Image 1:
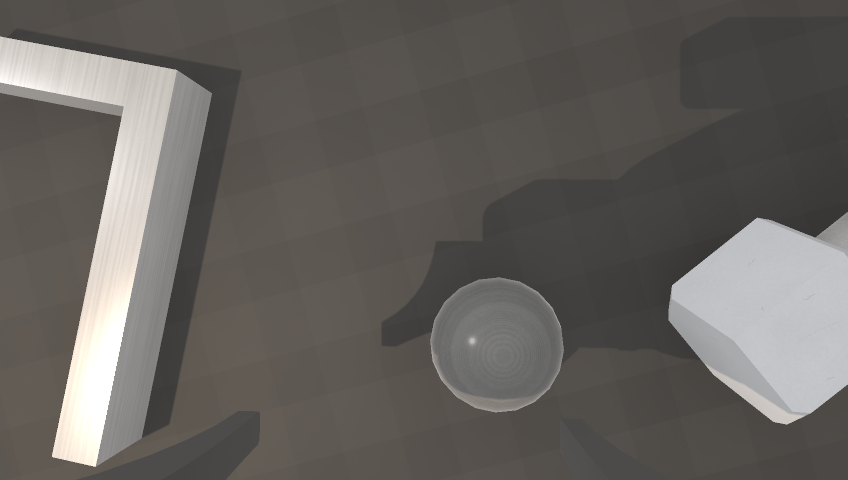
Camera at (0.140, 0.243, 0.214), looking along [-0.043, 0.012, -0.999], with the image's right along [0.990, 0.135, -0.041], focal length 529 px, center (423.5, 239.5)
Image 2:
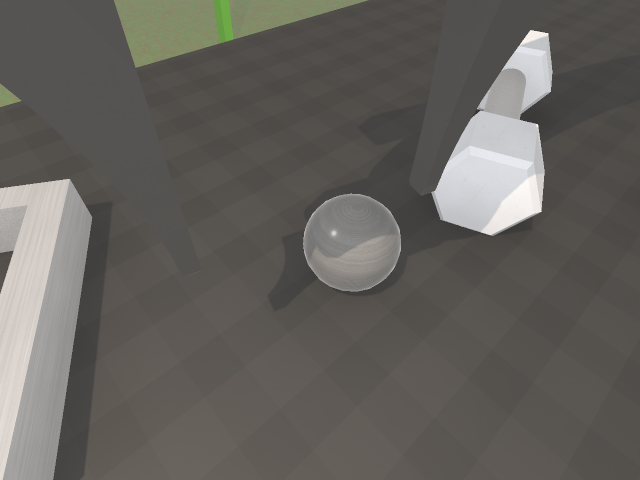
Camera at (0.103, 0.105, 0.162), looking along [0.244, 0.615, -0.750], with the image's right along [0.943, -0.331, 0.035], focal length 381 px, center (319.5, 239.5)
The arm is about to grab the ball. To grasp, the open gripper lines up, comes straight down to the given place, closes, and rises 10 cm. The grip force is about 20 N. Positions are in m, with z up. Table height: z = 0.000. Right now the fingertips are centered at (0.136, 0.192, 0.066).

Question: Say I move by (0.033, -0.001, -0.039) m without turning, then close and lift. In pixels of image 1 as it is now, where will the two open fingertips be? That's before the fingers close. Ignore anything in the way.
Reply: (390, 407) and (631, 413)

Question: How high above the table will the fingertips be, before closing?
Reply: 0.027 m

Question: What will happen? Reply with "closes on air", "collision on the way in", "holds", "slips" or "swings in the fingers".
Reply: slips

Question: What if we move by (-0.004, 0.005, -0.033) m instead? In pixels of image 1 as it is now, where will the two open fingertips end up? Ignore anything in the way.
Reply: (284, 379) and (529, 384)

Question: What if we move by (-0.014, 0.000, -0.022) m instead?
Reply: (243, 397) and (502, 403)

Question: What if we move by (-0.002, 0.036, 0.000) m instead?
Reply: (272, 299) and (571, 304)

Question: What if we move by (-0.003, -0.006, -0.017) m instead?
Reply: (267, 426) and (536, 433)

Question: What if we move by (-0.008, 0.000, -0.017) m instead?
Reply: (253, 404) and (521, 411)
